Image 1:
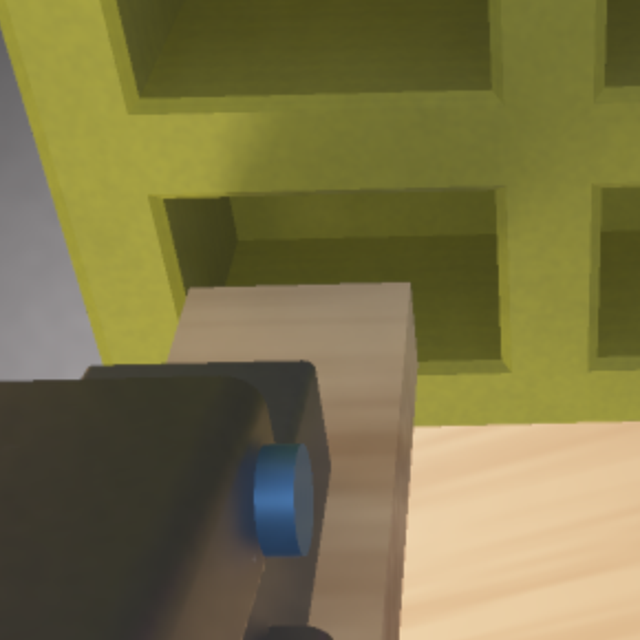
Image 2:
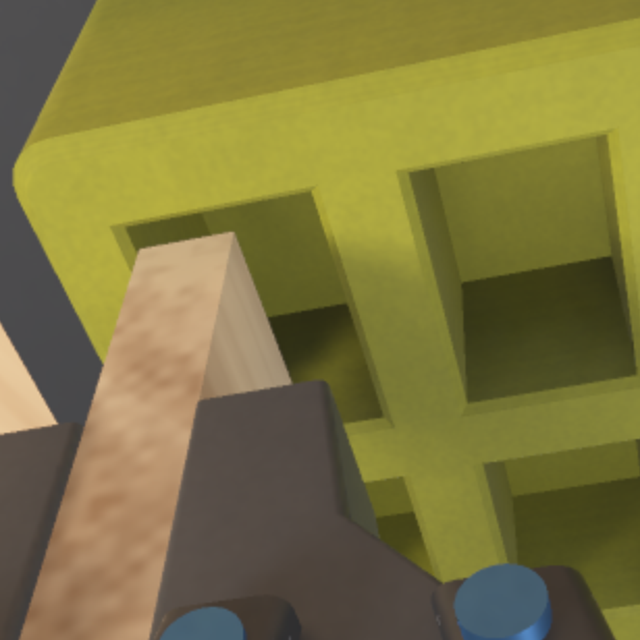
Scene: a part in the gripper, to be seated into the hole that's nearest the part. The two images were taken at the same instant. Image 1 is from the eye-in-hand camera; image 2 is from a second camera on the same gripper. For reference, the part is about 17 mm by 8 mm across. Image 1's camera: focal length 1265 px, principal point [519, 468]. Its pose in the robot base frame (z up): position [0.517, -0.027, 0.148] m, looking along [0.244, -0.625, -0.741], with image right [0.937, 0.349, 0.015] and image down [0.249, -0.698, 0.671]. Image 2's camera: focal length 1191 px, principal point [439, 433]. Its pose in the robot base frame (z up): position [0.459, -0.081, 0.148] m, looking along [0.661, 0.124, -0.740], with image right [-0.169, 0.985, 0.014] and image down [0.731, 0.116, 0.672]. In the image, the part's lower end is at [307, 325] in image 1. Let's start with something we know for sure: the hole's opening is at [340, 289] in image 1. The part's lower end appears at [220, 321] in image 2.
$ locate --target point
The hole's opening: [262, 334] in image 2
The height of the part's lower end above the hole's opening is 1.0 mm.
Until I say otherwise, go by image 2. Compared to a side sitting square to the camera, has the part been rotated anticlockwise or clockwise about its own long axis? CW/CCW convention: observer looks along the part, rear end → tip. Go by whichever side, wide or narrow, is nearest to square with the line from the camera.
Anticlockwise
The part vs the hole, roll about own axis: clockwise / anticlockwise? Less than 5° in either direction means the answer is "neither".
neither
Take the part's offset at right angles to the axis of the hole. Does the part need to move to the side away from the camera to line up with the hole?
Yes
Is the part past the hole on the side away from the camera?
No
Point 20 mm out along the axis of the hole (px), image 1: [313, 459]
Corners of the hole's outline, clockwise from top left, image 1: [160, 204], [495, 195], [501, 365], [200, 372]
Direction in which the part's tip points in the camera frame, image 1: [-0.02, -0.67, 0.74]
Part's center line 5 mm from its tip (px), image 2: [213, 357]
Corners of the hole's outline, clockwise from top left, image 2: [122, 232], [310, 196], [384, 423], [221, 449]
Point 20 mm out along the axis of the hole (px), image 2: [236, 496]
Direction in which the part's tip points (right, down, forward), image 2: [-0.01, -0.67, 0.74]
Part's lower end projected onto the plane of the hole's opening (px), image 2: [222, 313]
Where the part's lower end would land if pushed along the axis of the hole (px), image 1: [308, 318]
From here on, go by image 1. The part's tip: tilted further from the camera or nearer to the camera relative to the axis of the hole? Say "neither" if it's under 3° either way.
neither
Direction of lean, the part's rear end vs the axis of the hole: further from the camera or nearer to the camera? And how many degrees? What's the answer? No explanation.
0°
